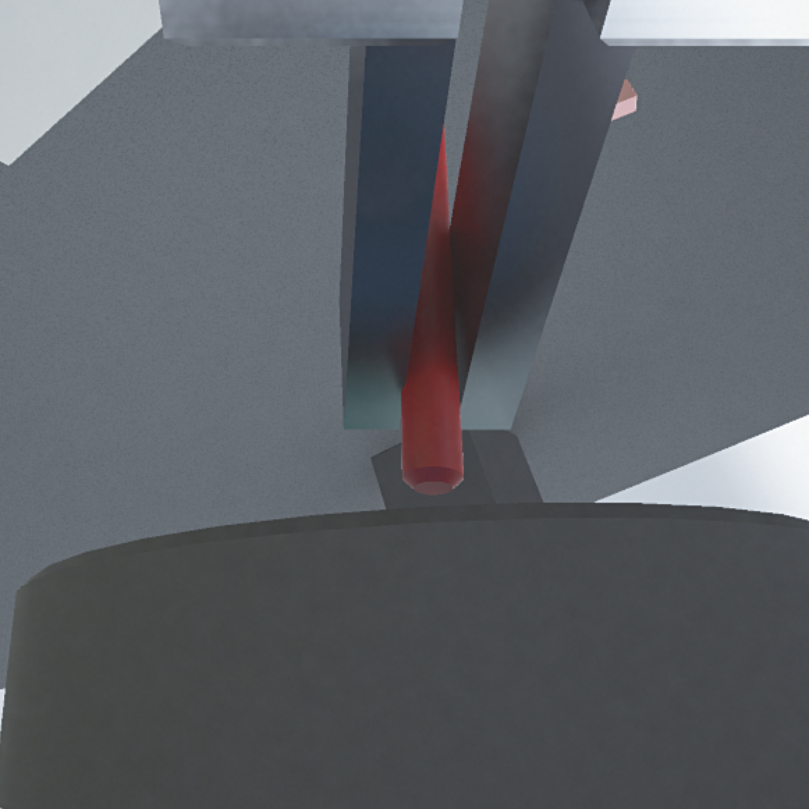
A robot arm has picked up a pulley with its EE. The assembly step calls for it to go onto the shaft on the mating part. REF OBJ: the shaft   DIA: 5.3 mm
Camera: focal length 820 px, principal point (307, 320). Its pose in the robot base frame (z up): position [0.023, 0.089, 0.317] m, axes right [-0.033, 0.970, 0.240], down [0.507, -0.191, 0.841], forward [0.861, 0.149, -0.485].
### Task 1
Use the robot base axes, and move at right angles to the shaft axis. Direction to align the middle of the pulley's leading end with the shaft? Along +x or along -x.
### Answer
+x

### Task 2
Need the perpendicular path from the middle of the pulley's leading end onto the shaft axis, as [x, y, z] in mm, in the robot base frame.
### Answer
[10.2, 2.9, 0.9]

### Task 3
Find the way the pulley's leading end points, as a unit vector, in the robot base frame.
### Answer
[-0.09, 0.20, -0.97]

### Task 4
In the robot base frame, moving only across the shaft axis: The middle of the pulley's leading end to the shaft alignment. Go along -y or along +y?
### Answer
+y

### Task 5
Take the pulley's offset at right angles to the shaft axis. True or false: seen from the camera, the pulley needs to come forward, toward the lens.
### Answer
False

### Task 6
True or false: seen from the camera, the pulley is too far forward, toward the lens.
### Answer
True

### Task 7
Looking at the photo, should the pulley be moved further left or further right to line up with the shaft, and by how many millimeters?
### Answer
Further right, 1.3 mm

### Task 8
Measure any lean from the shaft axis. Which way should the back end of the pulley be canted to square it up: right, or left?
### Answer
It should be canted left.

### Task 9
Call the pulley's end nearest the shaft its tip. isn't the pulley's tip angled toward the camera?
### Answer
yes
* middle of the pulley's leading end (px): (418, 585)
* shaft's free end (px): (433, 488)
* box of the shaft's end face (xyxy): [413, 481, 453, 494]
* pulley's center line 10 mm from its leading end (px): (433, 750)
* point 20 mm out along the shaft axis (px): (442, 751)
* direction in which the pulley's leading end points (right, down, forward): [-0.03, -0.90, 0.42]
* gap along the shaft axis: 10.7 mm
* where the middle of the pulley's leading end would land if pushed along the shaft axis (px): (415, 440)
